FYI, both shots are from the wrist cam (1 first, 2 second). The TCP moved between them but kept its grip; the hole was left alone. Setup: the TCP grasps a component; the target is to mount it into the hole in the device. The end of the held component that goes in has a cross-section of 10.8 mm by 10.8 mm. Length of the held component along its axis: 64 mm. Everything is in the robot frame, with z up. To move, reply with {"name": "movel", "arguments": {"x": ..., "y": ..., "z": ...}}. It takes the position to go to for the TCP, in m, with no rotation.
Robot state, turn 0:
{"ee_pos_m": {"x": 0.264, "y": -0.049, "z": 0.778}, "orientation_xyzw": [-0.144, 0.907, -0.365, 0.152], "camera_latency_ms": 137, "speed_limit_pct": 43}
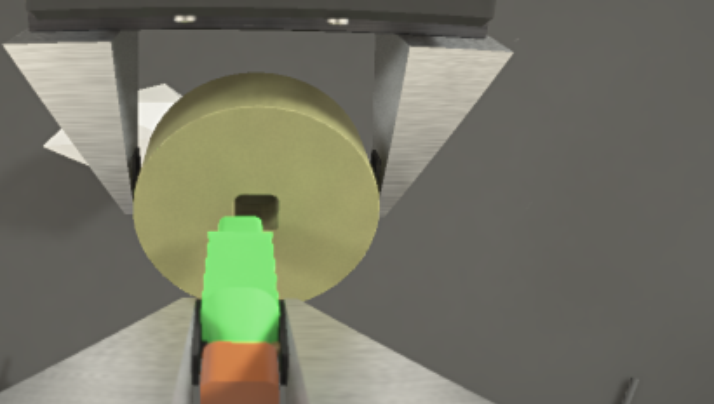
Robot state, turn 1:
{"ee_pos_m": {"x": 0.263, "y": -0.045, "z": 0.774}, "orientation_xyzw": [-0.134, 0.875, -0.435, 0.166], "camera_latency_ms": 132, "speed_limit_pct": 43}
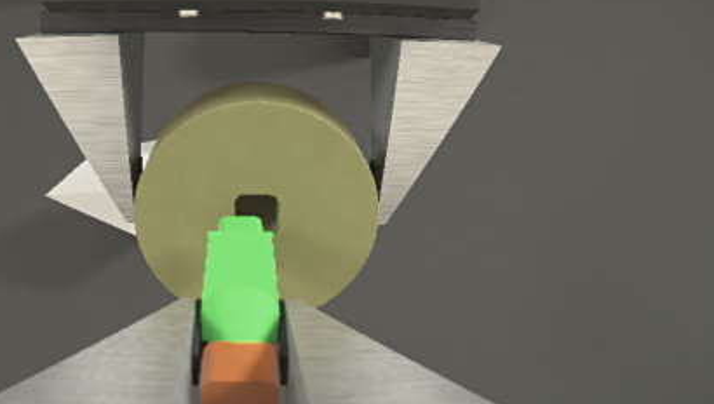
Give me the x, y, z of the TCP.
{"x": 0.263, "y": -0.045, "z": 0.774}
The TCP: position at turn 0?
{"x": 0.264, "y": -0.049, "z": 0.778}
